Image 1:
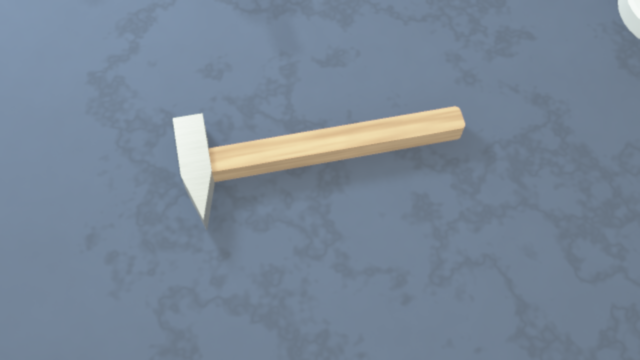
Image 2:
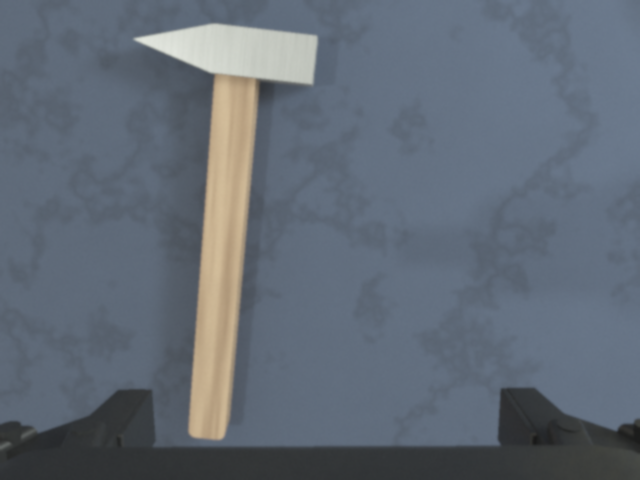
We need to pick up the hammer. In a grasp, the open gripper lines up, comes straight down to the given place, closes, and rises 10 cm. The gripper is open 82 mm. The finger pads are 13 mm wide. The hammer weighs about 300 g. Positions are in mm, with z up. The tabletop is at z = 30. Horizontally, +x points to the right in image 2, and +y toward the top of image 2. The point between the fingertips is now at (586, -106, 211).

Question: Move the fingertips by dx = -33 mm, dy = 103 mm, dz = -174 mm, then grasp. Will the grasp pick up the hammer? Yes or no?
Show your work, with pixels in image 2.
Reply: Open fingertips: (178, 54) and (341, 52)
Their height above the table: 7 mm
Way in: a finger hits the hammer at (169, 54).
Answer: No

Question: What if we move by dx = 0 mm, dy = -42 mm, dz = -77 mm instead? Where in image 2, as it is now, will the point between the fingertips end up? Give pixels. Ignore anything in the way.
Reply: (325, 416)

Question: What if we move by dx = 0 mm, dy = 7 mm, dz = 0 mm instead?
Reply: (326, 389)
